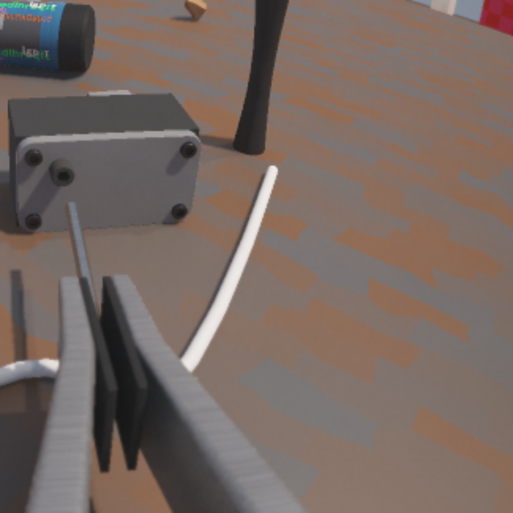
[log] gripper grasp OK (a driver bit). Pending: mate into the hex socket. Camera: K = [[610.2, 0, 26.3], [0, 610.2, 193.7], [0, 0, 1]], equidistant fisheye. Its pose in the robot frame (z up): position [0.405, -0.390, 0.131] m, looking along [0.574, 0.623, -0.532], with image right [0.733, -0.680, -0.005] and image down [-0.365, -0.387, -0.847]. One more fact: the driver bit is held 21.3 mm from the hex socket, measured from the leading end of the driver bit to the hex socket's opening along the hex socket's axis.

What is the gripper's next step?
Tilt the driver bit's tail end 3.2° right, pivoting on its leading end. Shift the driver bit 2.4 mm farther from the camera. Then push it straight in.
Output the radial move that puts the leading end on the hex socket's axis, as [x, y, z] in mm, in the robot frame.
[0.8, -0.6, -2.2]
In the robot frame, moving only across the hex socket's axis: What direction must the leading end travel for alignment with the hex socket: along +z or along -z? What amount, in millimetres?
2.2 mm -z
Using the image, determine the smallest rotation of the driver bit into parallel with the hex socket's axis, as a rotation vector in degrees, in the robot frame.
[0, 0, 3]
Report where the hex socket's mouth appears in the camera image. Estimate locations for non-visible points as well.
[63, 177]
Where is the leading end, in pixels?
[71, 206]
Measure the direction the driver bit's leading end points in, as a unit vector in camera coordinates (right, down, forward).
[-0.05, -0.53, 0.84]
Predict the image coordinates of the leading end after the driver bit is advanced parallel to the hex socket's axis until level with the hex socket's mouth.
[60, 171]
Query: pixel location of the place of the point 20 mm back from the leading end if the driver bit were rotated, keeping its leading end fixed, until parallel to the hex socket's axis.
[82, 245]
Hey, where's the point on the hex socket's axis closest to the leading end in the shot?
[74, 211]
